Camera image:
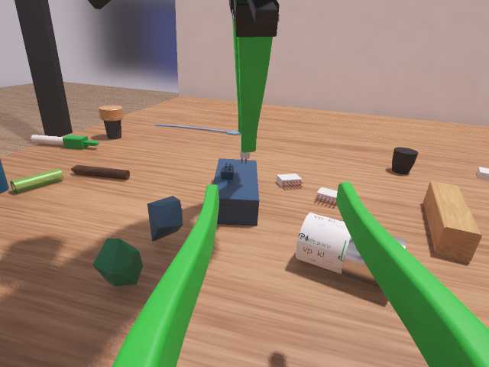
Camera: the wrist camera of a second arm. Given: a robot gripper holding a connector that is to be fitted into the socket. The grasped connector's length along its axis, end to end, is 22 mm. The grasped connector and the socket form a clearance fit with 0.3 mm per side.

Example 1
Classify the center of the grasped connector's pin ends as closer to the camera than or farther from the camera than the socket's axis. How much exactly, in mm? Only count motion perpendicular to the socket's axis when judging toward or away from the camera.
Hard to tell from this view: somewhere between 3.0 mm closer and 8.0 mm farther. A closer look or another angle would help.

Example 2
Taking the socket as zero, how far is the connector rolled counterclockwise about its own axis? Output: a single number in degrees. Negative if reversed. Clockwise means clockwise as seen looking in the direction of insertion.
3

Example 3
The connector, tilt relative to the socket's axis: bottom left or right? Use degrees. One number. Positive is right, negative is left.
-4

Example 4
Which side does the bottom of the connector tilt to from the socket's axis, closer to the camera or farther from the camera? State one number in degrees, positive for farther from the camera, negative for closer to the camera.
21

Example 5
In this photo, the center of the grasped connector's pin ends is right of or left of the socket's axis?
Right

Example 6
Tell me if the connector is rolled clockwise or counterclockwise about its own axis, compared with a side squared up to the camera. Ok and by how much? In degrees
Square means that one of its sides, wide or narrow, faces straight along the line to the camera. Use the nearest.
7° counterclockwise

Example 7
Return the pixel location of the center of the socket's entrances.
(227, 166)

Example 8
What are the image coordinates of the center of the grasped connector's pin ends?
(243, 156)

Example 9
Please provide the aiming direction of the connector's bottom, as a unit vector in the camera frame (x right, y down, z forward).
[-0.11, 0.68, 0.73]

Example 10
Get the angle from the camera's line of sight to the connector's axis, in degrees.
50

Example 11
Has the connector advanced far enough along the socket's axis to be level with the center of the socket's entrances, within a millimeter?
No

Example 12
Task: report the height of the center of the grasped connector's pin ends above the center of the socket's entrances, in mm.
10.6

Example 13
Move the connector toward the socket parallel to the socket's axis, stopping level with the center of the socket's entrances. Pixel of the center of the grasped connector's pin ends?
(242, 167)
